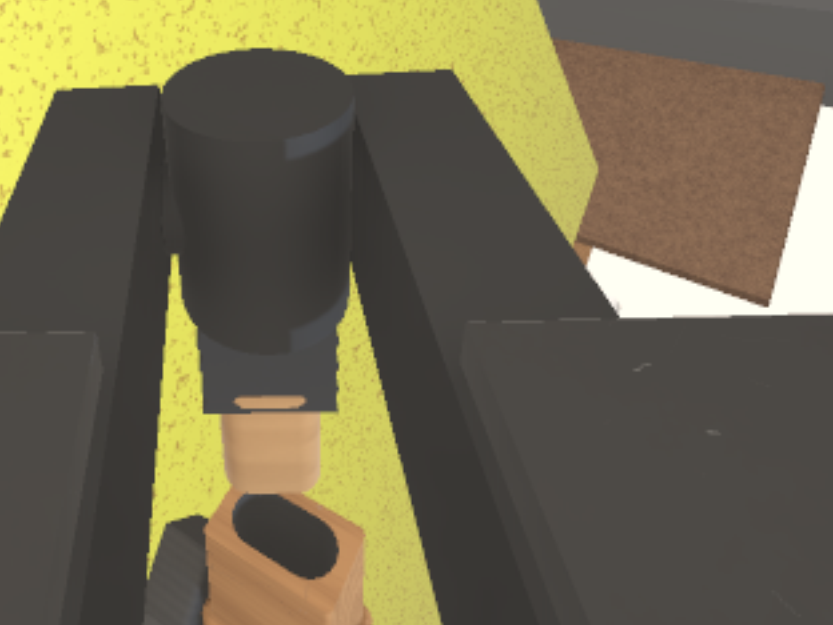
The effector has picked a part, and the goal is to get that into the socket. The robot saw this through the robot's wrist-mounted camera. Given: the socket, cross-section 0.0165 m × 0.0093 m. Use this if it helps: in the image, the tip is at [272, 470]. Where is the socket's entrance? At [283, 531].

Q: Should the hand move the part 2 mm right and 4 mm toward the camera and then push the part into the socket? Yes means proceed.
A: No. Swing the part's tail end 4° away from the camera, pivoting on its tip. Turn it 32° clockwise, as seen from its tail end. Then make that move, and push it straight in.

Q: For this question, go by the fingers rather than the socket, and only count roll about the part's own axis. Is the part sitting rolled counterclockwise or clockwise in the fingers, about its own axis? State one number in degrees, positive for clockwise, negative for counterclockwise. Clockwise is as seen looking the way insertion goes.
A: 0

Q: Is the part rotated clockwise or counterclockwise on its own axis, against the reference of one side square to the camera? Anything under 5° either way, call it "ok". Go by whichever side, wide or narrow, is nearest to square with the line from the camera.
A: ok
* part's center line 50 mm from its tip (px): [260, 207]
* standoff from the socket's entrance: 7 mm
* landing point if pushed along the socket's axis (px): [273, 502]
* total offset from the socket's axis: 5 mm
